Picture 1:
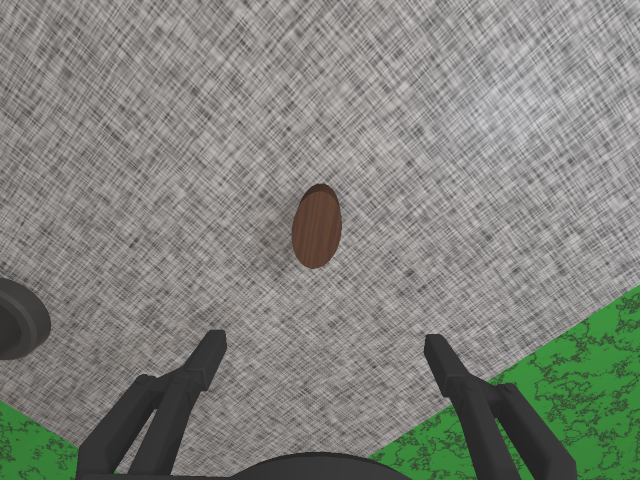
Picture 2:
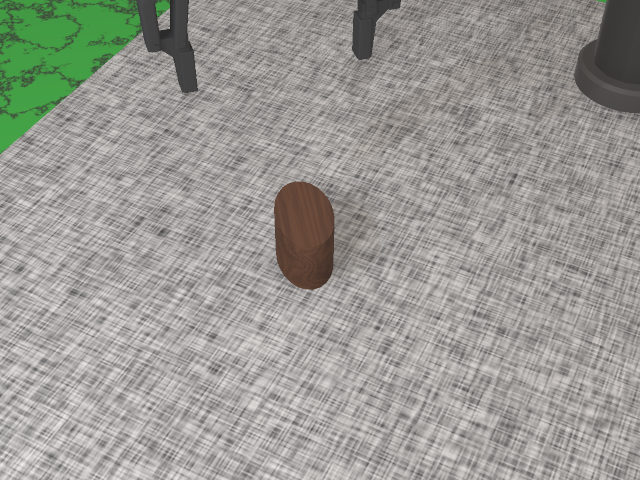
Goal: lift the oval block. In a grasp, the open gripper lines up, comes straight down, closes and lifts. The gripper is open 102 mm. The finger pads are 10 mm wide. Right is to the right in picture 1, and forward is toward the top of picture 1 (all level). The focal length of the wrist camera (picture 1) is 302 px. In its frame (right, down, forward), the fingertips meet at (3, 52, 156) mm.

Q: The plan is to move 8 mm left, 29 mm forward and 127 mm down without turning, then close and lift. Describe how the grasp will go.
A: It's held firmly, and lifts cleanly.

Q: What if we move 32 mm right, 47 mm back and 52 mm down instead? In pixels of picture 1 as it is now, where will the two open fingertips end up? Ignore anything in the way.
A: (299, 348) and (439, 352)

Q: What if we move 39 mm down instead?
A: (246, 300) and (405, 303)

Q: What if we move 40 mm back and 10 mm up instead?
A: (228, 414) and (421, 419)

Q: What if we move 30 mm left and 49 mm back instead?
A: (184, 410) and (362, 415)

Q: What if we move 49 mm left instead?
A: (133, 338) and (328, 342)

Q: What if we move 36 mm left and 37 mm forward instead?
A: (144, 273) and (356, 277)

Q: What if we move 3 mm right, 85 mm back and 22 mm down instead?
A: (254, 423) and (404, 427)

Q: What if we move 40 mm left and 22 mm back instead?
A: (158, 372) and (345, 376)
